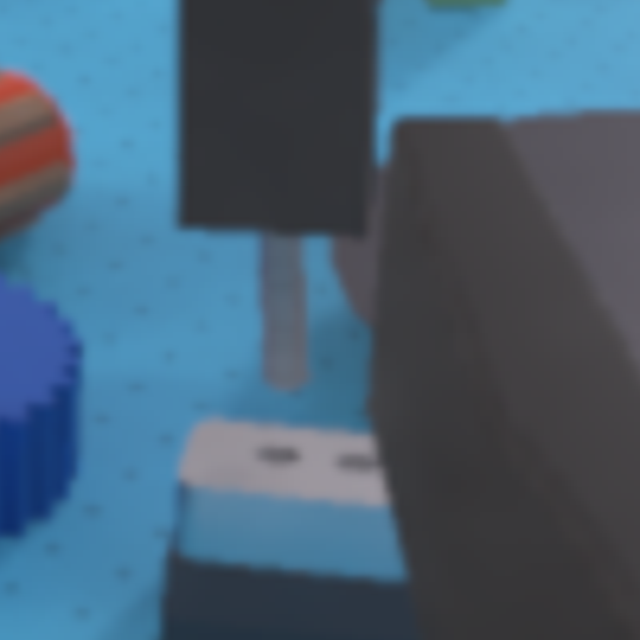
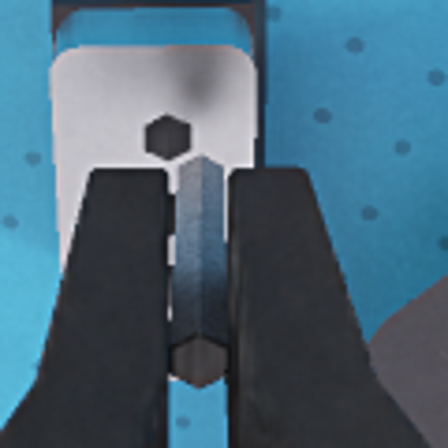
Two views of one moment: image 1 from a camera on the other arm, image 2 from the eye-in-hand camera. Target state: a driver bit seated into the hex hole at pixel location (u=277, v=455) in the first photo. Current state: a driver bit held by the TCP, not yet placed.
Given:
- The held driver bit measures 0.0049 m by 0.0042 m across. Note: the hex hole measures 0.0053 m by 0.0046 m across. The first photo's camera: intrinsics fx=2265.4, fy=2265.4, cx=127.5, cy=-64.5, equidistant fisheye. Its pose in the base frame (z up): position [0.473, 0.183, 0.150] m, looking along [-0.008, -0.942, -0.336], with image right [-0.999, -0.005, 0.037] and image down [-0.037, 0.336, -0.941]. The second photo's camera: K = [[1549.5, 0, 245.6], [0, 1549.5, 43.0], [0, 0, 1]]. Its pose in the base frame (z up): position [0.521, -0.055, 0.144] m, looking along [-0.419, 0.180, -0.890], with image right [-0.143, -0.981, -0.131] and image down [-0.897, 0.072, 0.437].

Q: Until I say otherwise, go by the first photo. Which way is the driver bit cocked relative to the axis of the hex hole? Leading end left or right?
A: right

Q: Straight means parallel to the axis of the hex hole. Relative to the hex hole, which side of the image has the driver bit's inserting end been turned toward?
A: Right
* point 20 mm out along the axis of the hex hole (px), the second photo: [167, 258]
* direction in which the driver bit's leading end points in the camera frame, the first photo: [0.05, 0.98, 0.17]

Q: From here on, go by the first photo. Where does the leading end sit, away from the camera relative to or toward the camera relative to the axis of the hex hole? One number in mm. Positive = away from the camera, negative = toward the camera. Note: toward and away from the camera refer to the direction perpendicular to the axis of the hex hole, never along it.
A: 3.0
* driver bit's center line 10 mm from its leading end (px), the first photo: [283, 295]
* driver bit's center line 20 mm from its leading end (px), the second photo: [200, 284]
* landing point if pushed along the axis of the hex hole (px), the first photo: [280, 444]
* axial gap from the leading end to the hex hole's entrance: 7.1 mm
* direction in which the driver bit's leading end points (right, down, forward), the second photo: [-0.02, -0.34, 0.94]
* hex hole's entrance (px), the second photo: [167, 138]
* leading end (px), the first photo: [286, 383]
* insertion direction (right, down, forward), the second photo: [-0.04, -0.44, 0.90]
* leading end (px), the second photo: [200, 177]
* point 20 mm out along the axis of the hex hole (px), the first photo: [293, 277]
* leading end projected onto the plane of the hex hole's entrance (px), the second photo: [199, 138]
